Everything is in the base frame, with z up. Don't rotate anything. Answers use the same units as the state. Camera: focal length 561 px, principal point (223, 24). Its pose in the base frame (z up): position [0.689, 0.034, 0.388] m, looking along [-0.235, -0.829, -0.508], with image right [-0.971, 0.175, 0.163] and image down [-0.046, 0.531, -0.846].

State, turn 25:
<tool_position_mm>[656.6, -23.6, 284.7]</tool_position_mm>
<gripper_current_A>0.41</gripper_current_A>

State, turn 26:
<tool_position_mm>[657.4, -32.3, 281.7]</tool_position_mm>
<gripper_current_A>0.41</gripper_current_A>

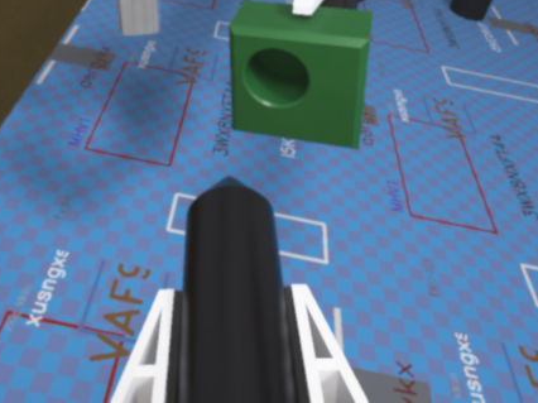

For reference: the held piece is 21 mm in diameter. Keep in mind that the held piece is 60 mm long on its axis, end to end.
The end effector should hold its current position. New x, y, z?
[657.4, -32.3, 281.7]

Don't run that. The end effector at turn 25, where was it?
[656.6, -23.6, 284.7]

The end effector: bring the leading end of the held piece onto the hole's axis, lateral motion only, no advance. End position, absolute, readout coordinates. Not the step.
[656.8, -31.9, 276.3]

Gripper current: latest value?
0.41 A
